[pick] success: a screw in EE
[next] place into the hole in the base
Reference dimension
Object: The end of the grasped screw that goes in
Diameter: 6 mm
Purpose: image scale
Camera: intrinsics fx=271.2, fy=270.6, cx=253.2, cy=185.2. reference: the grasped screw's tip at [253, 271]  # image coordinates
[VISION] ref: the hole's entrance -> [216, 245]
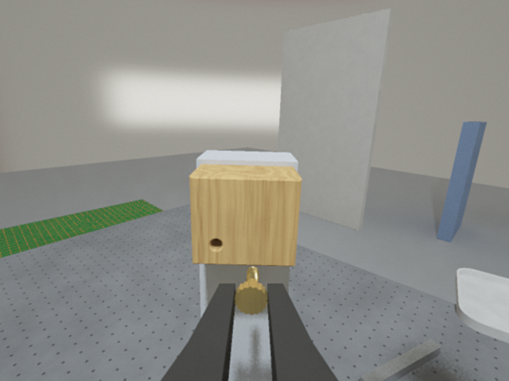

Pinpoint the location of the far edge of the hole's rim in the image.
[215, 250]

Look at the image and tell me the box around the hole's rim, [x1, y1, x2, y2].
[210, 239, 222, 250]

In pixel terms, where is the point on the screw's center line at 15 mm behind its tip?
[251, 290]

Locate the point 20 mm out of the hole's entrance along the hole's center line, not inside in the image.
[210, 266]

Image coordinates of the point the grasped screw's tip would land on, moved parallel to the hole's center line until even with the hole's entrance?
[253, 264]

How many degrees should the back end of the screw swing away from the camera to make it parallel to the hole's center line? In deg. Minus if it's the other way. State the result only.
-0.9

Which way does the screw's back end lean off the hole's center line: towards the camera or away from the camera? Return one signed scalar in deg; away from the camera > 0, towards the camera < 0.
0.9

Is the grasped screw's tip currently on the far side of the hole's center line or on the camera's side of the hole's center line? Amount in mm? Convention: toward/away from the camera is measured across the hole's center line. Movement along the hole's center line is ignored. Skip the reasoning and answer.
8.7 mm to the far side

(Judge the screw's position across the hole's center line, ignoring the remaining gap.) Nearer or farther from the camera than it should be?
farther

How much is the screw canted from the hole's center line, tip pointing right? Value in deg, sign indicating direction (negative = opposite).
1.9

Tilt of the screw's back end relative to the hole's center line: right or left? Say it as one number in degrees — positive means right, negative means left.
-1.9

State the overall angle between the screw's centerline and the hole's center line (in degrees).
2.1
